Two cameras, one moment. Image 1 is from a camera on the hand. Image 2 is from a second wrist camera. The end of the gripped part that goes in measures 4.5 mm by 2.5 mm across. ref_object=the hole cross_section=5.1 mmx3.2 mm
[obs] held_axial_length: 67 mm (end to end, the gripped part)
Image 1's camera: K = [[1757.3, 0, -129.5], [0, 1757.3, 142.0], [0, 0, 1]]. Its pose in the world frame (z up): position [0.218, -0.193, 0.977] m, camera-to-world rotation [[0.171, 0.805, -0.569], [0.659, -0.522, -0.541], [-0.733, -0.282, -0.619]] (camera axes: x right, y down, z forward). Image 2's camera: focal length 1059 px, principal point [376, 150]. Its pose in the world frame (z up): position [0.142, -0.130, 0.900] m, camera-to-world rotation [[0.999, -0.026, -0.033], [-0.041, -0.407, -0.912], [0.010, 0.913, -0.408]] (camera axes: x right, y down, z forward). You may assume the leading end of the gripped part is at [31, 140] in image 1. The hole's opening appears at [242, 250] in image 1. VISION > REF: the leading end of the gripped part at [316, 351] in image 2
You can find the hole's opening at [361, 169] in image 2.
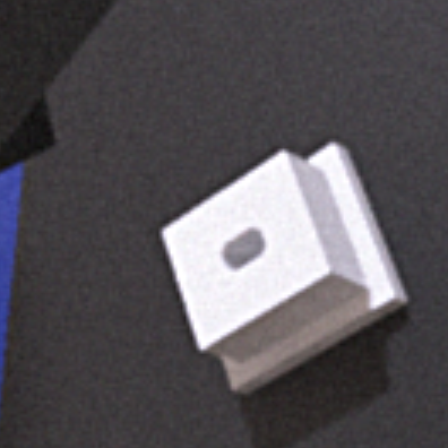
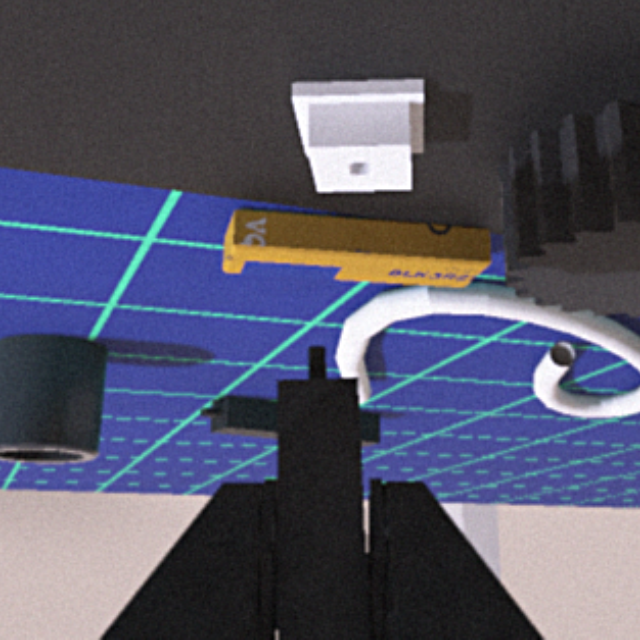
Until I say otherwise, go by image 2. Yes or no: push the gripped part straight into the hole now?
No. Swing the gripped part's tail end 2 deg left and 7 deg away from the camera, pivoting on its tip. Turn it 5 deg counterclockwise, as seen from its tail end. Shift the gripped part 6.1 mm right and 3.5 mm toward the camera. Then slide it straight in.
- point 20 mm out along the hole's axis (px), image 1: [110, 196]
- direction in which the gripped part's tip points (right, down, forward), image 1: [0.63, 0.31, 0.71]
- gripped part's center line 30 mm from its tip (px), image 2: [322, 586]
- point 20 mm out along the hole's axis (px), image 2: [362, 305]
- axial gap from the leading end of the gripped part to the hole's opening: 25.3 mm
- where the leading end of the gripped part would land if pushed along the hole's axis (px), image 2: [319, 178]
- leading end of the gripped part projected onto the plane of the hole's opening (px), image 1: [201, 211]
